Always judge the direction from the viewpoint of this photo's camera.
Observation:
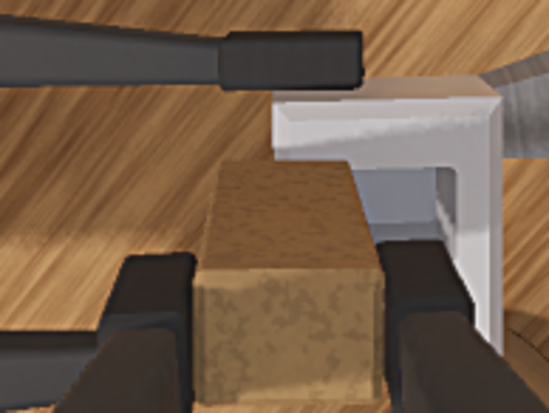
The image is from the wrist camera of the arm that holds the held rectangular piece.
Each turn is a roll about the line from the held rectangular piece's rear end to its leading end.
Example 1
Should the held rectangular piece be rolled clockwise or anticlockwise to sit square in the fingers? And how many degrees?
Anticlockwise, 3°
